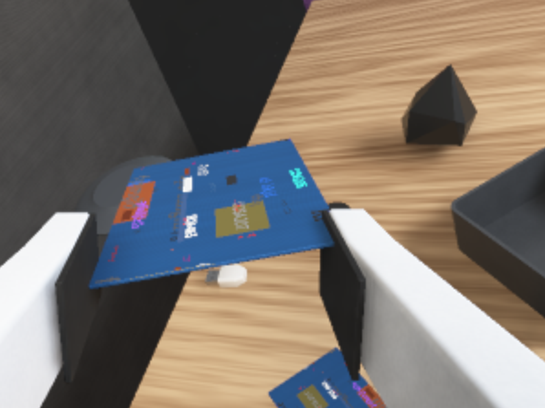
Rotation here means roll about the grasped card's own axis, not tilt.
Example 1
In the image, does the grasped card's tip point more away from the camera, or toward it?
Away

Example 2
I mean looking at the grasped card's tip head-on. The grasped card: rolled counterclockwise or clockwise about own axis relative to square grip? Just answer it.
Clockwise

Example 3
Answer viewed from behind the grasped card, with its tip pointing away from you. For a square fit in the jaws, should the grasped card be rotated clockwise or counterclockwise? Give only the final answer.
Clockwise
